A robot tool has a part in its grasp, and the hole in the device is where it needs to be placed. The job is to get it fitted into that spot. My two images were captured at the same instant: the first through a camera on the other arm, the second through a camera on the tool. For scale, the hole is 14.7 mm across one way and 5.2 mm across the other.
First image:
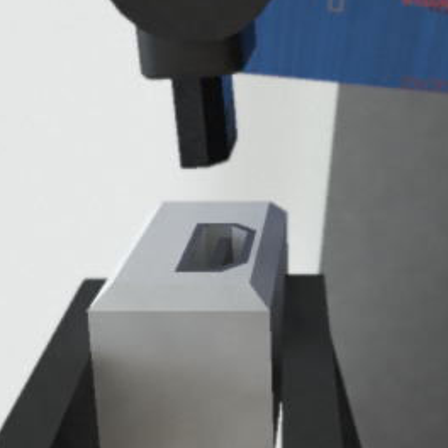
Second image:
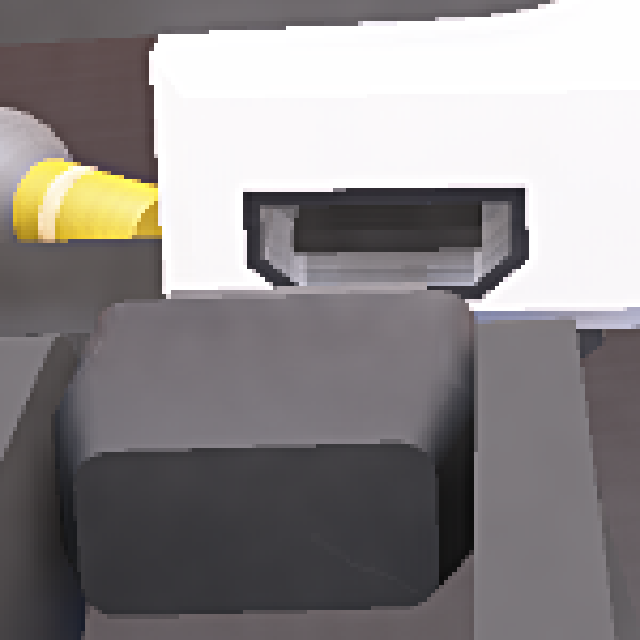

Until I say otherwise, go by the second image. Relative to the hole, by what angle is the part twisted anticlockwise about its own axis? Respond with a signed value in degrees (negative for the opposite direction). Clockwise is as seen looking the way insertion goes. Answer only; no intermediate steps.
1
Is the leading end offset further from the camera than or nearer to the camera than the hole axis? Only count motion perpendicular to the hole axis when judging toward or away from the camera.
Further
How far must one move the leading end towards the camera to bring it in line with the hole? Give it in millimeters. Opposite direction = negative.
1
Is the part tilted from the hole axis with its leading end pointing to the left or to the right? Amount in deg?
0°
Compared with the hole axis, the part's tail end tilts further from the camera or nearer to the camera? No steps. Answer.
Nearer
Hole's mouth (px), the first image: (219,246)
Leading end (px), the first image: (212,152)
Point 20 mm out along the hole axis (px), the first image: (211,63)
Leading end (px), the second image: (300,323)
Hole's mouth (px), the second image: (386,245)
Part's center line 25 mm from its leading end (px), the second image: (262,505)
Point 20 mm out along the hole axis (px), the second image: (373,379)
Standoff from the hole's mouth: 12 mm
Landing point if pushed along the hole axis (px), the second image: (313,250)
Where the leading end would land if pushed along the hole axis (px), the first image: (216,259)
